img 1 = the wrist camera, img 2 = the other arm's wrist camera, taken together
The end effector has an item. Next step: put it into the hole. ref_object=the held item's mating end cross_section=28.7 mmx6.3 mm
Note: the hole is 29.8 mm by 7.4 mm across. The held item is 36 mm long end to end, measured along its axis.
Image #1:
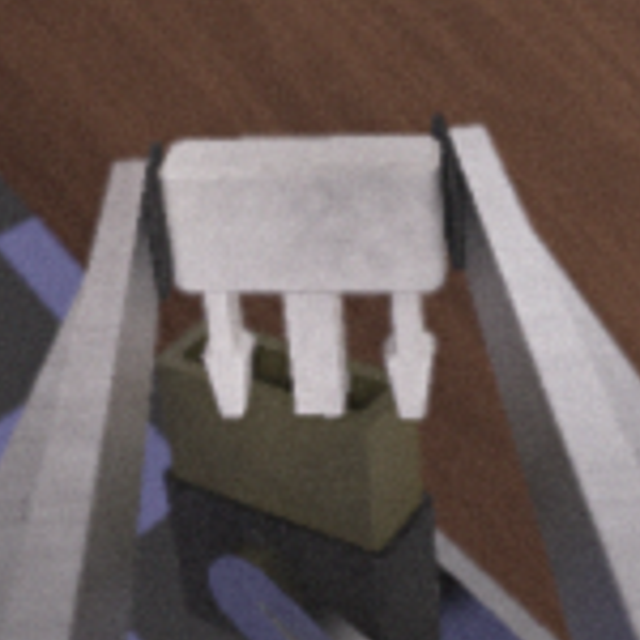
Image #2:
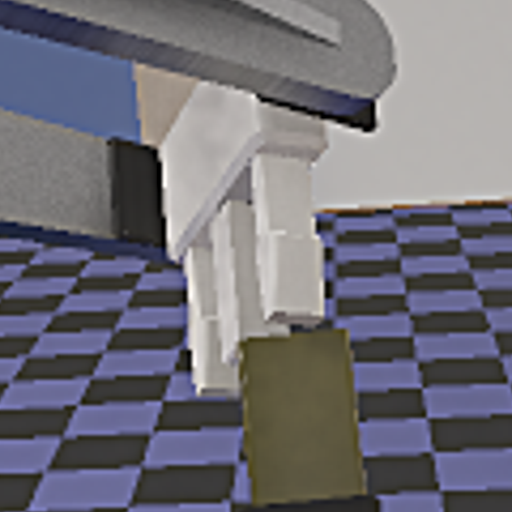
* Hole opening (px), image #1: (280, 369)
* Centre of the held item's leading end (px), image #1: (323, 402)
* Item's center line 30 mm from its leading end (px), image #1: (302, 194)
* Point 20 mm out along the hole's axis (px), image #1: (265, 239)
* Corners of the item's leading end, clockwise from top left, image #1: (229, 387), (425, 389), (422, 419), (220, 415)
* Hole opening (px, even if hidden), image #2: (297, 388)
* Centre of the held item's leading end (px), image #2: (256, 358)
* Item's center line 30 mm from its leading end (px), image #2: (235, 126)
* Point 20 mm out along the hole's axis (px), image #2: (283, 239)
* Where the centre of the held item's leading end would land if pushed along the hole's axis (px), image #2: (257, 363)
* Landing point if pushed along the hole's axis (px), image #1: (323, 406)
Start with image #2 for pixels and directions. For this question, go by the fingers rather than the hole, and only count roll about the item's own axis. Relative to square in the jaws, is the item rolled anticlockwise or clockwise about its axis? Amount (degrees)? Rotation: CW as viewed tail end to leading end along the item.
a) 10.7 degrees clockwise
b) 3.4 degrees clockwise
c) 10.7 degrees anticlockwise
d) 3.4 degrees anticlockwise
a
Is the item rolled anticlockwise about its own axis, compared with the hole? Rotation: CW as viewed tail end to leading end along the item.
Yes
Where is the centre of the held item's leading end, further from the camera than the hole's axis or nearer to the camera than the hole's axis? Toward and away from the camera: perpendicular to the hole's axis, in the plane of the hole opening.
Nearer
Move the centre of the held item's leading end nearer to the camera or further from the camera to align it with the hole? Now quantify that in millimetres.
Further, 9.7 mm
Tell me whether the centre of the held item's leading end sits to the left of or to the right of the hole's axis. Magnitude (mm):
Left, 4.6 mm
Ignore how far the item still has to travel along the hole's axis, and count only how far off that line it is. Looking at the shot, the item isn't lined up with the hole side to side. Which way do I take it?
Right
